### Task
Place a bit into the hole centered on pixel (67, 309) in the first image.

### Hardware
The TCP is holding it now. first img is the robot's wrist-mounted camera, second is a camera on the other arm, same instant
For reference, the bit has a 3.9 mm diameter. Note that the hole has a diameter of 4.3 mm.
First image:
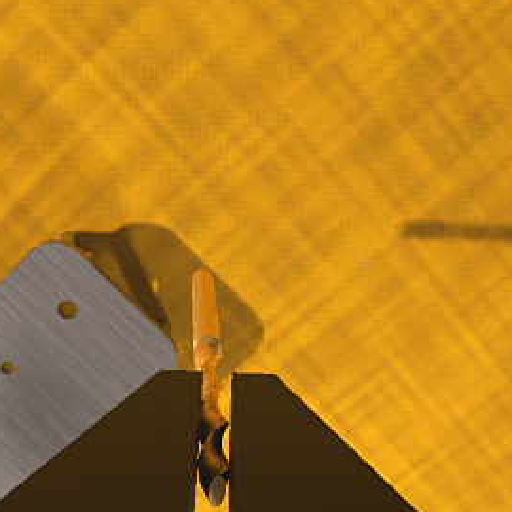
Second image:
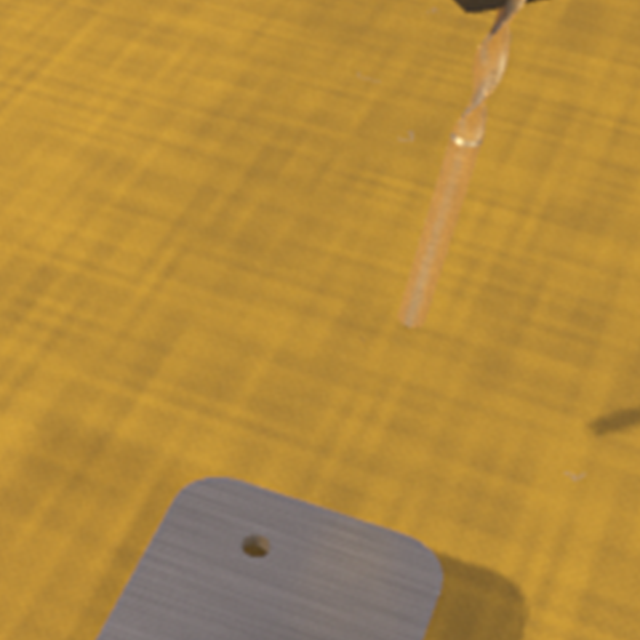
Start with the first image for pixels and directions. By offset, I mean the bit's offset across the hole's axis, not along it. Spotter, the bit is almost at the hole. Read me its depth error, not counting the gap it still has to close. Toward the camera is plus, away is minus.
+22.8 mm
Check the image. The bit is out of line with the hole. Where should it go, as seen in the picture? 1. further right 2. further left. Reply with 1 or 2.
2
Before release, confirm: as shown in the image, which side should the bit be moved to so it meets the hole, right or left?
Left
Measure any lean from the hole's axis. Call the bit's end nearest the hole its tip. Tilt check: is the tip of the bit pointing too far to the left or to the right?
left
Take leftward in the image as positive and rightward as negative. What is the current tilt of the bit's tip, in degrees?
3°
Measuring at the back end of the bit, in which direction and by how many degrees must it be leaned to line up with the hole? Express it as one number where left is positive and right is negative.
+3°
